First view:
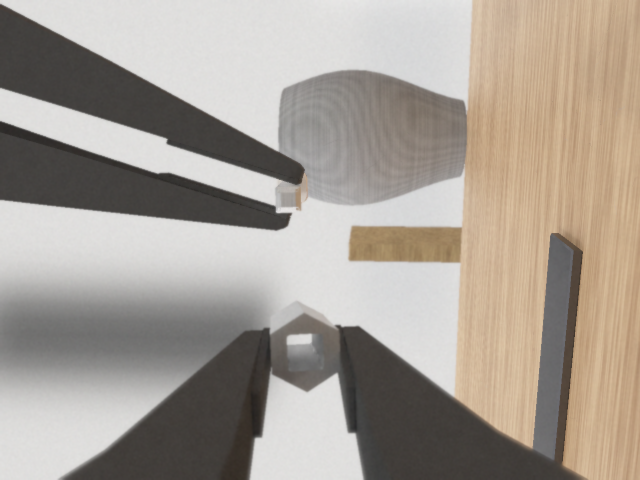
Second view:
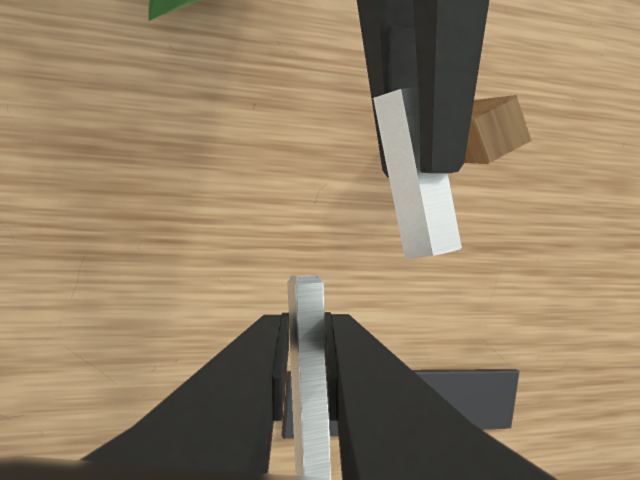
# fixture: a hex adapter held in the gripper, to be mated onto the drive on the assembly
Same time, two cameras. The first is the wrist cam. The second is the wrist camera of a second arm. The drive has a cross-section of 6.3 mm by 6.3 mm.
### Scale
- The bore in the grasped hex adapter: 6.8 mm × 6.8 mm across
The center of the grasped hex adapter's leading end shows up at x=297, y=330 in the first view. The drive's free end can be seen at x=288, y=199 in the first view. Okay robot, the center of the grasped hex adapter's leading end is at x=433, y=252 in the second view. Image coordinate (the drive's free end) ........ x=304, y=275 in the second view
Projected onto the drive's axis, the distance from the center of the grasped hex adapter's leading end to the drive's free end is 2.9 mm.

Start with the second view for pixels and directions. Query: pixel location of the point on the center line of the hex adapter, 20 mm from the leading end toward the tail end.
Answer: x=416, y=167

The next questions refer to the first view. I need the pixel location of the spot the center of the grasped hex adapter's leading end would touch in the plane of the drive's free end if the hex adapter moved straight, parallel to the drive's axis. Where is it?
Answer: x=297, y=327

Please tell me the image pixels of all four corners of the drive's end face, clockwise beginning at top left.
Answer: x=277, y=189, x=298, y=188, x=299, y=210, x=278, y=210

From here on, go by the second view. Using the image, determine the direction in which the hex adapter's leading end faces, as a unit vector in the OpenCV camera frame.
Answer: [0.20, 0.98, 0.06]

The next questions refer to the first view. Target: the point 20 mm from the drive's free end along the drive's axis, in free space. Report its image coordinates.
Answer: x=286, y=205

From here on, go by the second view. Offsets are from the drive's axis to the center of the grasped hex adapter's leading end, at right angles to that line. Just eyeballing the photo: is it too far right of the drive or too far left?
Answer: It's too far right.

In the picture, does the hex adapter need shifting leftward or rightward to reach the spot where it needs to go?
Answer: It needs shifting leftward.

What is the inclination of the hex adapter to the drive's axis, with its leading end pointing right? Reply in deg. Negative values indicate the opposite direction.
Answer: 9

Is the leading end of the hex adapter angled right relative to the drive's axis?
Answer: yes

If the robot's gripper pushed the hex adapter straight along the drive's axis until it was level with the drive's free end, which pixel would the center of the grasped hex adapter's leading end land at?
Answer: x=433, y=264

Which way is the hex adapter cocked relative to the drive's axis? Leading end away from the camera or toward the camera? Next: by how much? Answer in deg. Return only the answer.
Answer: 1° away

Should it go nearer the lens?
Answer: Yes

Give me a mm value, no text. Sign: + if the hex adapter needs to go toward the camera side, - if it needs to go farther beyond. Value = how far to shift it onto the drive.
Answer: 14.1

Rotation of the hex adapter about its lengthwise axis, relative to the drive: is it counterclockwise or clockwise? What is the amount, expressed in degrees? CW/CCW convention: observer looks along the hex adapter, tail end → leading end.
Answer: 0°

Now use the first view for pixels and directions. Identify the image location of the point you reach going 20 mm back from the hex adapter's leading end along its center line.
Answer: x=301, y=340

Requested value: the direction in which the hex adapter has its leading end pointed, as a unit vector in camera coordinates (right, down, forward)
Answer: [-0.08, 0.03, 1.00]

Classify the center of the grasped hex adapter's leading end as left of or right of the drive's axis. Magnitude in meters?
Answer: 0.0021 m right

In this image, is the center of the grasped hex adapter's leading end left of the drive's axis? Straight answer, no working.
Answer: no
